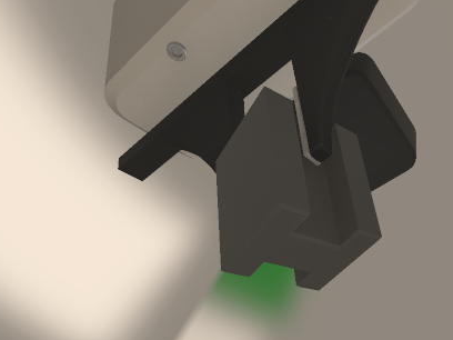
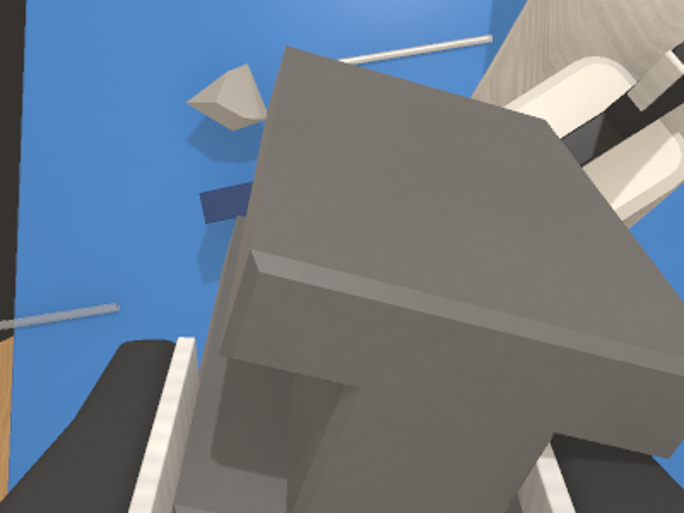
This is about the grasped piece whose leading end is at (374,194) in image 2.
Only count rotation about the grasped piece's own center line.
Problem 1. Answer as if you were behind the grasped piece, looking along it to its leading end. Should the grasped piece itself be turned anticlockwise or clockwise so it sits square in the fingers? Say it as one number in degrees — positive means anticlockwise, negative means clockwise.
16

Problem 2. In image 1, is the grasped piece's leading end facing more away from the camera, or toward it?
Toward

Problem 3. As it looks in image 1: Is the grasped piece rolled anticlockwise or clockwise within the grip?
Anticlockwise

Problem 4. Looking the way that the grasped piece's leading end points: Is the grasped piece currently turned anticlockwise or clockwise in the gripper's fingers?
Clockwise

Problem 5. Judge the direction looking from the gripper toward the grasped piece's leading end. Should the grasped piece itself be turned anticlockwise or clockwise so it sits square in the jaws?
Anticlockwise
